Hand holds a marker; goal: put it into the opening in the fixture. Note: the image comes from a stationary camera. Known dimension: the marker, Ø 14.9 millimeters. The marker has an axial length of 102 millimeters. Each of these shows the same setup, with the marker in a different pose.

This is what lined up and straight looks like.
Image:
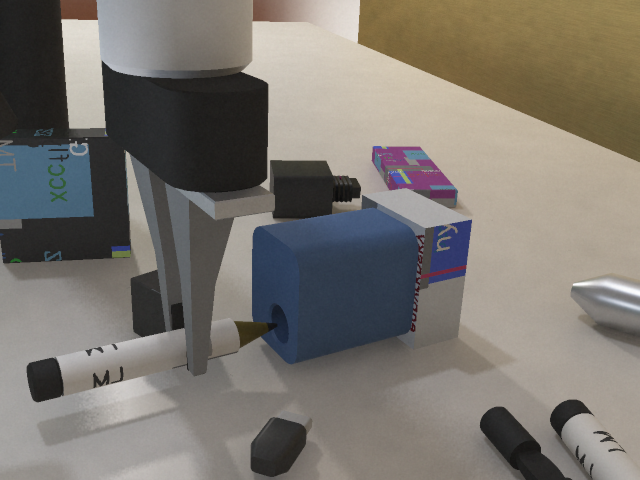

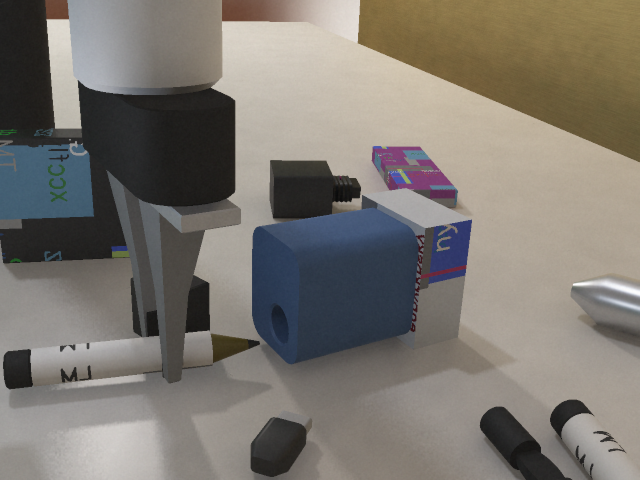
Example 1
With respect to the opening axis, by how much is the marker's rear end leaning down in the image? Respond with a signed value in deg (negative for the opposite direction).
-7
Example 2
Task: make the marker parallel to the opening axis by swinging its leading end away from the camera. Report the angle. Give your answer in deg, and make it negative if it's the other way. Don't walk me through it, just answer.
+13
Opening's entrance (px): [278, 324]
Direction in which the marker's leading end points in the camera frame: [0.96, -0.07, 0.26]
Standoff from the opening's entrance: 9 mm
